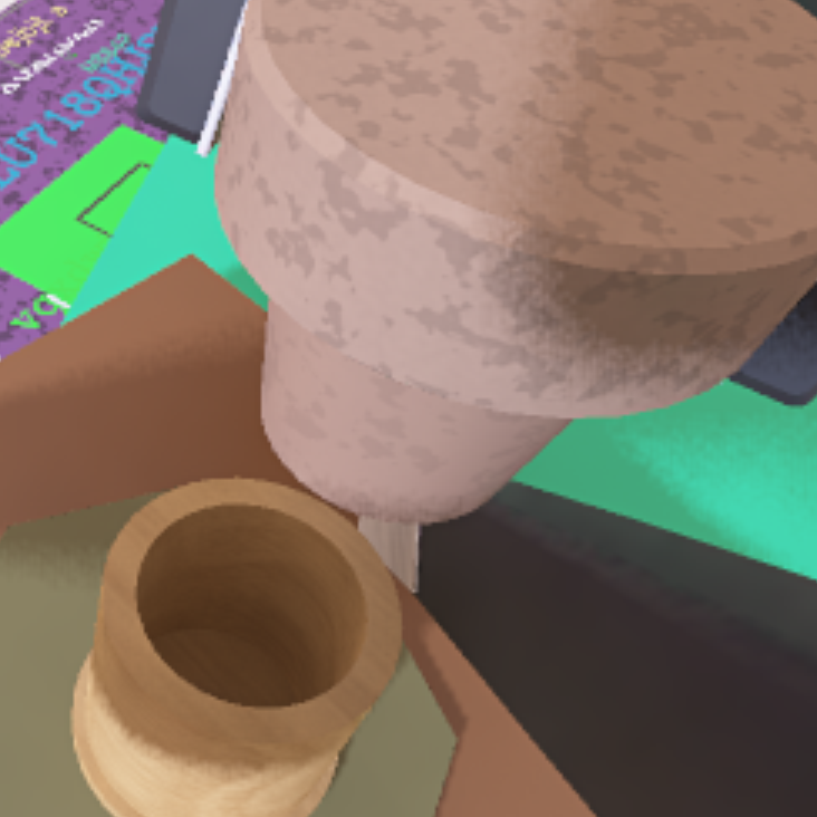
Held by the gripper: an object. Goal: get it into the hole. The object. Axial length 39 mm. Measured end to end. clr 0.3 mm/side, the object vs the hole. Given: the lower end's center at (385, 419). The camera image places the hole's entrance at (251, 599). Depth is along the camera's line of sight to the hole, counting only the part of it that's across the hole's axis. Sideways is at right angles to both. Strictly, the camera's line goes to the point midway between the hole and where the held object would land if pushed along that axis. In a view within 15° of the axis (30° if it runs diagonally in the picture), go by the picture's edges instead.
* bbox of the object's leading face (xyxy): [261, 329, 512, 523]
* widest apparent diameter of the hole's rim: 236 px
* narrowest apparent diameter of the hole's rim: 196 px
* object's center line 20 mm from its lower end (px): (459, 263)
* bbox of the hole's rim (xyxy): [136, 504, 367, 708]
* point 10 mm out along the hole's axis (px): (266, 559)
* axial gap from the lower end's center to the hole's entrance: 40.8 mm
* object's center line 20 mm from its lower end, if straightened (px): (459, 263)
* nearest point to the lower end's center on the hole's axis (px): (330, 397)
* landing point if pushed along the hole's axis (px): (291, 617)
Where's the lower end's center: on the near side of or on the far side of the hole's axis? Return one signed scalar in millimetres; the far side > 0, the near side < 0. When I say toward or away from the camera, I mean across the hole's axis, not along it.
-0.1
